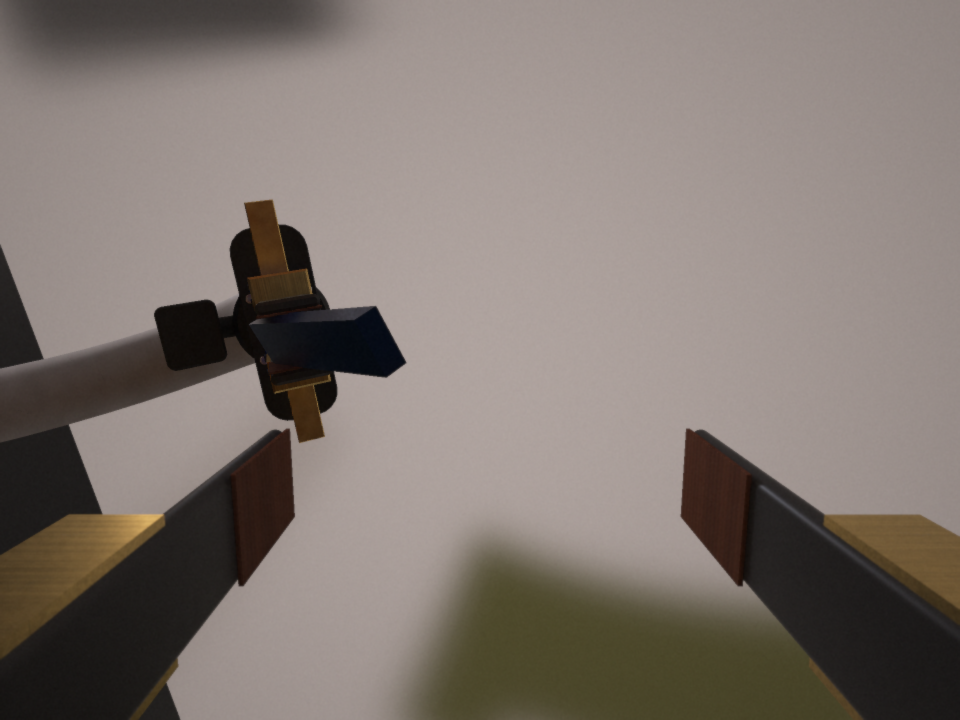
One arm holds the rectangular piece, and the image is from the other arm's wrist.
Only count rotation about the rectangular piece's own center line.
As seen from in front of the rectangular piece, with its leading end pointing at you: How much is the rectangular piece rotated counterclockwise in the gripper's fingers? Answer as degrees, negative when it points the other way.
19
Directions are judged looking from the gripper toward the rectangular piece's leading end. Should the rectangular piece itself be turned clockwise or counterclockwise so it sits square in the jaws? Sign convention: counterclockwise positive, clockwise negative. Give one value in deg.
19
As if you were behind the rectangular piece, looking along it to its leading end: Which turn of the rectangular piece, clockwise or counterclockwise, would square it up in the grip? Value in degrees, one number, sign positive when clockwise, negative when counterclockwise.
-19
